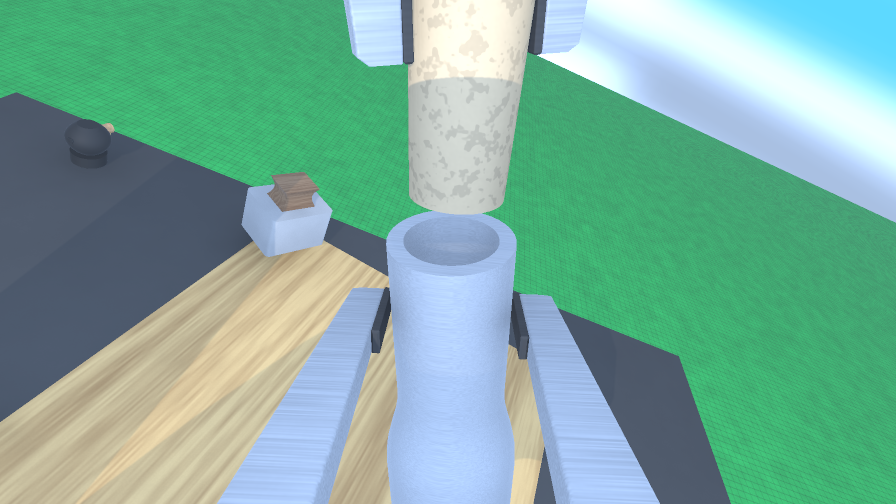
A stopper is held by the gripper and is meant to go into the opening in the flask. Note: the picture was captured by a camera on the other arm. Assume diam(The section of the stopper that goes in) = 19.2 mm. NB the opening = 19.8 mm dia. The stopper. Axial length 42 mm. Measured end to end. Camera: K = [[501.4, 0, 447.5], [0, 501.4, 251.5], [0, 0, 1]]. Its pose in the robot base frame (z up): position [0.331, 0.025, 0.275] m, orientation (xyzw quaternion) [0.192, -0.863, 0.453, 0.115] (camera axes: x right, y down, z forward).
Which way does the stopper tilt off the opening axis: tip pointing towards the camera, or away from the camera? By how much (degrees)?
Towards, 3.3°
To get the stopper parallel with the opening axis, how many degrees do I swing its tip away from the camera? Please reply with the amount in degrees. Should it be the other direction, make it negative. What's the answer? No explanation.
+3.3
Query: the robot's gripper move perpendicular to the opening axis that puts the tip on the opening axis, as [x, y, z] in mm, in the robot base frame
[1.5, -2.8, -0.6]
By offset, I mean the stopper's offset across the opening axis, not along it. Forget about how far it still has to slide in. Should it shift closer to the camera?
No
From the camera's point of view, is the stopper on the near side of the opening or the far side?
The near side.
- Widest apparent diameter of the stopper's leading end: 95 px
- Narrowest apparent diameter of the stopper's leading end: 36 px
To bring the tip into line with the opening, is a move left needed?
Yes
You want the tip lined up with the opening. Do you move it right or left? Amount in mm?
Left, 1 mm
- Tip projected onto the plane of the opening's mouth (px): (456, 247)
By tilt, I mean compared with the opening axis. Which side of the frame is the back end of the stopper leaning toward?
Right
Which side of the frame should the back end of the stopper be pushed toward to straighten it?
Left
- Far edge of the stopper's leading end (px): (456, 178)
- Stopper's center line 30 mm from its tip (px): (469, 19)
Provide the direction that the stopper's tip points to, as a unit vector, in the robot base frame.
[-0.34, 0.07, -0.94]
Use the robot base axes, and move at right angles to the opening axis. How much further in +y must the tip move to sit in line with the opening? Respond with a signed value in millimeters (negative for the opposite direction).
-3
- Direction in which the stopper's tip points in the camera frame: [-0.06, 0.87, 0.48]
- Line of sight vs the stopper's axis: 67.8°
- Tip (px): (456, 194)
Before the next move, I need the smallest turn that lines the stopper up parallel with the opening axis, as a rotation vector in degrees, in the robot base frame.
[-4, 3, 2]
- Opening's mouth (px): (451, 239)
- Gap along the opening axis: 12 mm
